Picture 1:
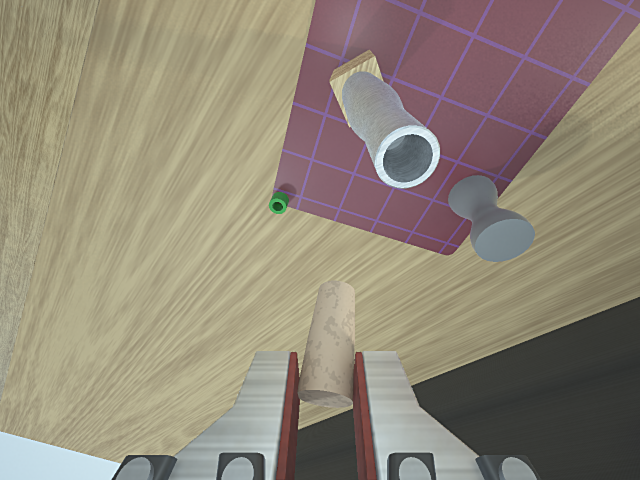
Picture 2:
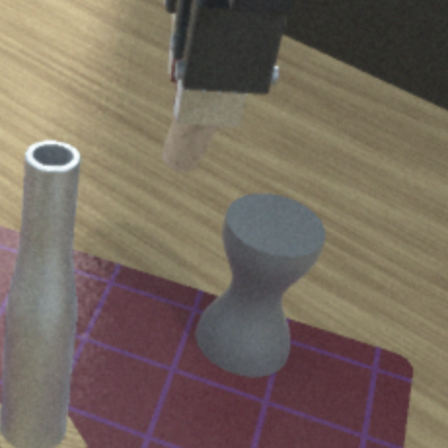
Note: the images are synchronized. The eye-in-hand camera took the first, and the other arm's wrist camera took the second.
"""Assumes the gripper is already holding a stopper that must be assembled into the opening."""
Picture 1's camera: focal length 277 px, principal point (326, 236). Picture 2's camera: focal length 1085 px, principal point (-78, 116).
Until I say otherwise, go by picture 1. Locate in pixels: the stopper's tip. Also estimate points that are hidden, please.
(336, 291)

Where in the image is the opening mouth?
(407, 159)

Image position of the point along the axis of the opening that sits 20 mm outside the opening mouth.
(431, 193)

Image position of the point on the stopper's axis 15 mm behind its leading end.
(331, 341)

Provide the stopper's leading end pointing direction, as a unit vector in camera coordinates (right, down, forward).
[0.13, -0.71, 0.69]

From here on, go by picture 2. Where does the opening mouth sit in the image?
(52, 155)

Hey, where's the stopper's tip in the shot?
(179, 159)

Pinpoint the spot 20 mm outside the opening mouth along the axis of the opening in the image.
(57, 97)

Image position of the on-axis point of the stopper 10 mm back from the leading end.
(191, 132)

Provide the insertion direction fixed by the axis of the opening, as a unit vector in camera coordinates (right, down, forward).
[0.00, 0.86, 0.51]

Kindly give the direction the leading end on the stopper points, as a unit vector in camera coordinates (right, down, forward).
[-0.17, 0.76, 0.63]

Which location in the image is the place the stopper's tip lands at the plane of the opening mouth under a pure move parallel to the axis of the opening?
(173, 197)

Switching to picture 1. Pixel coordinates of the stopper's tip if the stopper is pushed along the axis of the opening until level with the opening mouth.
(335, 262)

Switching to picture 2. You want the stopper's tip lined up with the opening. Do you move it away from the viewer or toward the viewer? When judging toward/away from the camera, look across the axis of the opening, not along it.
Away

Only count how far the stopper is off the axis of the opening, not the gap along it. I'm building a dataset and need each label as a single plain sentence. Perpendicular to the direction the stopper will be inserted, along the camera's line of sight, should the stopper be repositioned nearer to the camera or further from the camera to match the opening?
It should be repositioned further from the camera.

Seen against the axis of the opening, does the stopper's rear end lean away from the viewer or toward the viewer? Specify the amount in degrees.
6° toward

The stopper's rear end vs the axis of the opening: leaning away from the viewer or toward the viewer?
Toward

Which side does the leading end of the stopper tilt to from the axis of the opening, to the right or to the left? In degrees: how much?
11° left

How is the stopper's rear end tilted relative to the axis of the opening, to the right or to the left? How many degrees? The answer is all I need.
11° right

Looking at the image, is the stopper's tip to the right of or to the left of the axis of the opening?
Right

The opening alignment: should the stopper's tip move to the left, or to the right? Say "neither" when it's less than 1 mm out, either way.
Left
